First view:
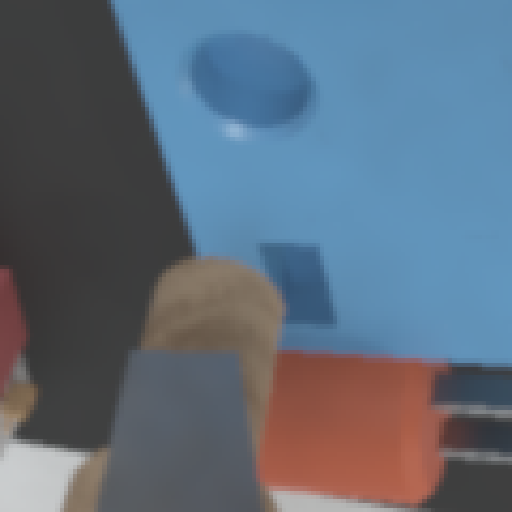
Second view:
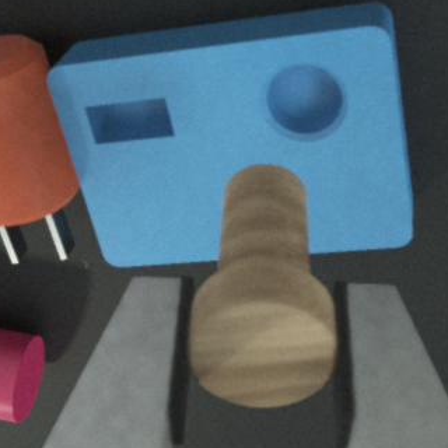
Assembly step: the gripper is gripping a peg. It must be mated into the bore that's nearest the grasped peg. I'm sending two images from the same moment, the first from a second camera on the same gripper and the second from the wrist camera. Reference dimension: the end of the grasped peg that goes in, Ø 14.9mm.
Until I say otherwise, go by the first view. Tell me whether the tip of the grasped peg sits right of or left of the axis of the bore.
right

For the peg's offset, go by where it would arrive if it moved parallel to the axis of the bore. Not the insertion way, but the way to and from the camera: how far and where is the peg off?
2.2 mm too far from the camera

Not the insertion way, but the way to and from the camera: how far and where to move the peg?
2.2 mm closer to the camera

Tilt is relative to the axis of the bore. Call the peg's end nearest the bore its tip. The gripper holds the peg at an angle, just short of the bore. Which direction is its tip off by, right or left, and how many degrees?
Left, 4 degrees

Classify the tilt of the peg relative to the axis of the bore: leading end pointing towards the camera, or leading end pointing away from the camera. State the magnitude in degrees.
away, 9°

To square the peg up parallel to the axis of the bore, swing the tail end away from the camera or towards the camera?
away
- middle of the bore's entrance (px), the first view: (246, 88)
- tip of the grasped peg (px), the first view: (218, 305)
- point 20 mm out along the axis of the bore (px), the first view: (205, 203)
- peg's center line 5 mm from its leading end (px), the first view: (211, 336)
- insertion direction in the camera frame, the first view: [0.27, -0.78, 0.56]
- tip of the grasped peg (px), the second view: (264, 197)
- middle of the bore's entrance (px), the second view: (303, 102)
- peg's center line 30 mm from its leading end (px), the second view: (262, 316)
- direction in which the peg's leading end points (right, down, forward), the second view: [0.02, -0.61, 0.79]
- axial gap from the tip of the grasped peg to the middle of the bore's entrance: 31.8 mm
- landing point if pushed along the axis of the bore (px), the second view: (286, 121)
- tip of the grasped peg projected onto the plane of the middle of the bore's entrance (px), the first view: (281, 114)

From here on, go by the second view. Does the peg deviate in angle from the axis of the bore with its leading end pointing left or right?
left

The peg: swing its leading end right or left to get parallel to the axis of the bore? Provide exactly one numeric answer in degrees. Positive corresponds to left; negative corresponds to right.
-9
